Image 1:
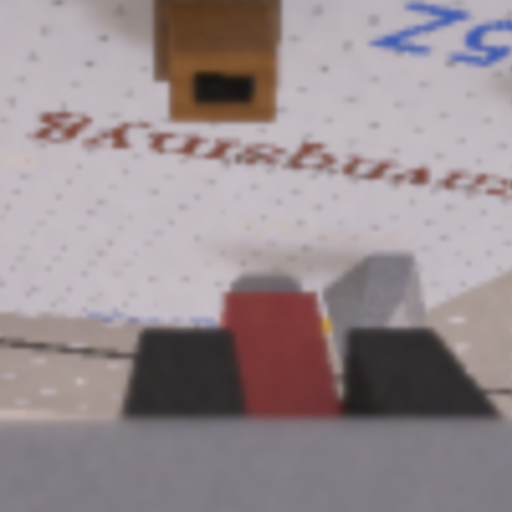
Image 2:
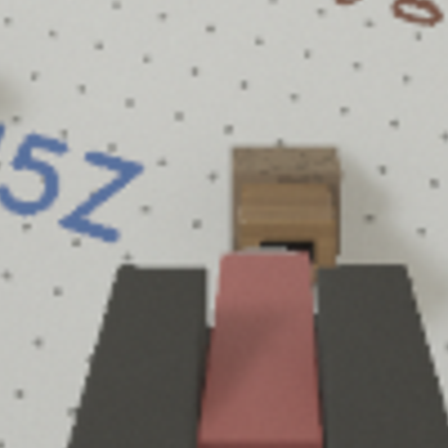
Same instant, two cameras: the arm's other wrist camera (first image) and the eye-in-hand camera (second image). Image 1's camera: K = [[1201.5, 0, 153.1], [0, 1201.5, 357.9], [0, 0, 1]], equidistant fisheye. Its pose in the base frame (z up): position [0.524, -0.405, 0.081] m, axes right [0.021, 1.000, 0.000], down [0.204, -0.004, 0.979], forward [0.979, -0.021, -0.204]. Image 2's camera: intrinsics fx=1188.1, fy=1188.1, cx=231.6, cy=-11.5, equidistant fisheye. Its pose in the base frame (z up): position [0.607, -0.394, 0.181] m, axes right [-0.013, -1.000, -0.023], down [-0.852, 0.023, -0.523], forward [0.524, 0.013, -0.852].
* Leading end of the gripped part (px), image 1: (262, 282)
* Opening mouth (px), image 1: (223, 88)
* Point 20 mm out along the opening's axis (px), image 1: (232, 164)
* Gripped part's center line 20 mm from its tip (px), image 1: (280, 398)
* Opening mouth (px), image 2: (287, 253)
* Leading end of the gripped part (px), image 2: (265, 259)
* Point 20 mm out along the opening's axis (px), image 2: (291, 309)
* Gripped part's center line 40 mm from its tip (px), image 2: (261, 423)
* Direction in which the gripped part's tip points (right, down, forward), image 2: [0.04, -0.15, 0.99]
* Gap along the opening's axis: 28.2 mm
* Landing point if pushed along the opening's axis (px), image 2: (265, 185)
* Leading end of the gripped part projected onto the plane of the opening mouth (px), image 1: (246, 160)

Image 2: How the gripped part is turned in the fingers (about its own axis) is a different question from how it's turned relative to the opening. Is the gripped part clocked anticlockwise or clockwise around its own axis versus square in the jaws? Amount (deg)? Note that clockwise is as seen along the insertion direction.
0.0°

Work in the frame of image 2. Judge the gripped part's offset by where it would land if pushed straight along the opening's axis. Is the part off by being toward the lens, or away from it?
Toward the lens, 10.5 mm.

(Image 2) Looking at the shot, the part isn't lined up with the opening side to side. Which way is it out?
Left

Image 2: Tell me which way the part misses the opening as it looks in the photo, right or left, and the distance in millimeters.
Left, 2.9 millimeters
